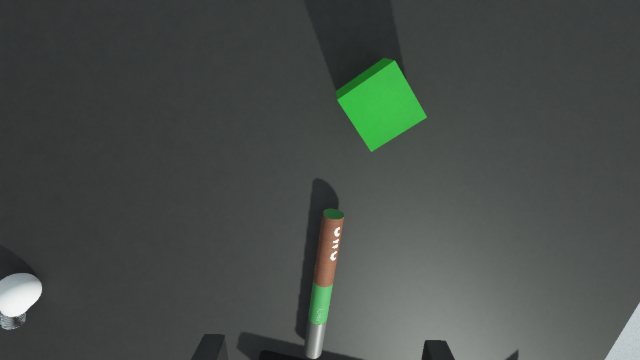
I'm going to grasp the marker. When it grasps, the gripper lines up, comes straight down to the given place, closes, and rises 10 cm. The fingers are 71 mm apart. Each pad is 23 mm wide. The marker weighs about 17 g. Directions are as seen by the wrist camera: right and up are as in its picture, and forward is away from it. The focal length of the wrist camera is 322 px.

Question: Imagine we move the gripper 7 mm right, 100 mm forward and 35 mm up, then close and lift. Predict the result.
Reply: The fingers miss it, and close on air.
